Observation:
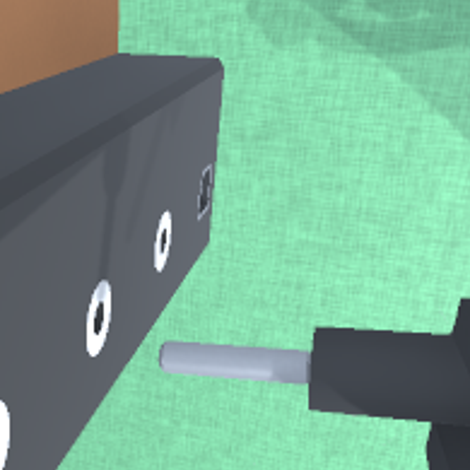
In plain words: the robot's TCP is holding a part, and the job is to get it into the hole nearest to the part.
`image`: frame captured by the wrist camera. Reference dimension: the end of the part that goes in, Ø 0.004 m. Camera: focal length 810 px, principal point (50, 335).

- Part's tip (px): (161, 356)
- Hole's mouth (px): (98, 318)
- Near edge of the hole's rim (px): (94, 317)
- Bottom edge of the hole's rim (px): (96, 335)
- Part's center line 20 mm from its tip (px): (330, 369)
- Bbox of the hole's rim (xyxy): [93, 301, 104, 335]
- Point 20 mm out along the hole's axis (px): (257, 343)
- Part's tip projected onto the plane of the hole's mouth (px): (94, 344)

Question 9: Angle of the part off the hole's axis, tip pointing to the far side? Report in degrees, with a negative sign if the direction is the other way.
2

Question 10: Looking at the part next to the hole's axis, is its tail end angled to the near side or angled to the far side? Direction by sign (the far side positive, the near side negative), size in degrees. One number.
-2

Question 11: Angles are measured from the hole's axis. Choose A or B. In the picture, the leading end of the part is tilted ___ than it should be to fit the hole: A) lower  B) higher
A

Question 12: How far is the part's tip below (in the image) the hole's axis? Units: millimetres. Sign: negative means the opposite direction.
3.4

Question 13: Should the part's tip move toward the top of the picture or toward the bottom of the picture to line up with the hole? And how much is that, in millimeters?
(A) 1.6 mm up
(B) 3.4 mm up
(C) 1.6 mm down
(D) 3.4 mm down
B
